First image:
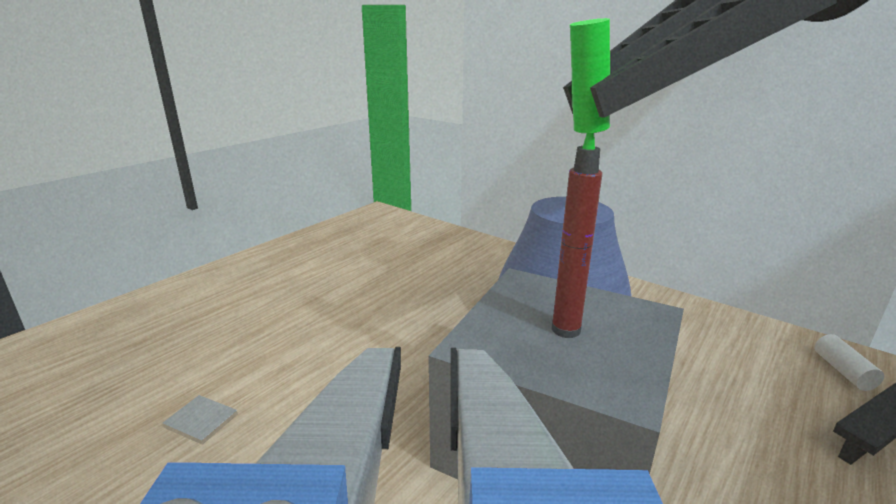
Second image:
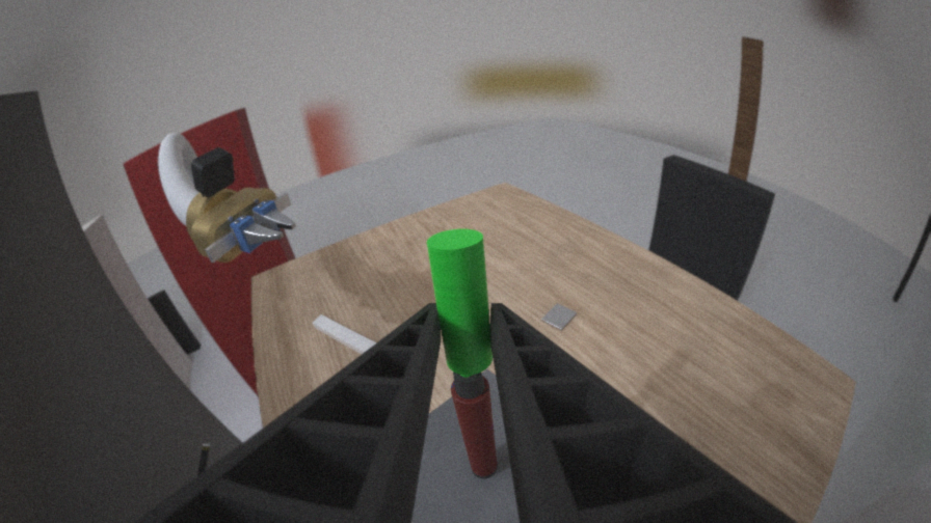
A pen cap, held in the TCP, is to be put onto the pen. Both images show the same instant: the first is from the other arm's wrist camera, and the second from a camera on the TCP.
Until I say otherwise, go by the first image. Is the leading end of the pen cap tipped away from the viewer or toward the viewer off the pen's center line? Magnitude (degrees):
away, 5°
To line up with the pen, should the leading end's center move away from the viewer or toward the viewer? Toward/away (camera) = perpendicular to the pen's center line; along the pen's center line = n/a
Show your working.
The first image: leading end at (591, 128), pen at (590, 132)
The second image: leading end at (469, 359), pen at (464, 359)
Let g be the gap along the axis, d the offset away from the first image's camera, and s the offset to the right in the first image
s ≈ 0.3 mm
In the first image it looks 2.2 mm out along the axis: 0.98 g + 0.2 d = 2.2
In the second image it looks 1.8 mm across the axis (right is positive): 0.72 d - 0.7 s = 1.8
Solving: g = 1.7 mm, d = 2.8 mm
=> toward
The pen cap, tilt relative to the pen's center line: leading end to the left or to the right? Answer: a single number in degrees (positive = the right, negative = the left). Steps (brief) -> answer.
Leading end at (591, 128)
50 mm back along its center line: (589, 24)
If it were straight, that would be at (604, 23)
The difference has a component of 15.0 px to the left
At about 2.17 px/mm, that's 15.0 / 2.17 = 6.9 mm
Its back end leans asin(6.9 / 50) = 8° that way, so its leading end points to the right
=> 8
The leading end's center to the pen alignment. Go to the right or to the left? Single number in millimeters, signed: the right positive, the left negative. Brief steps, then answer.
Leading end at (591, 128), pen at (590, 132)
Gap along the axis ≈ 1.7 mm
Pushed straight on, it lands at (591, 131)
Its miss has a component of 0.6 px to the right
Scale that way ≈ 1.99 px/mm
Offset = 0.6 / 1.99 = 0.3 mm
=> -0.3
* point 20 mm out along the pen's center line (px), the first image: (595, 92)
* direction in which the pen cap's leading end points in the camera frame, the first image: [0.15, 0.87, 0.47]
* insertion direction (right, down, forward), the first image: [0.00, 0.90, 0.43]
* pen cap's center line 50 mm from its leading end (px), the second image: (455, 242)
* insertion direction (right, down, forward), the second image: [0.11, 0.82, 0.56]
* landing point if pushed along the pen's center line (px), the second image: (469, 362)
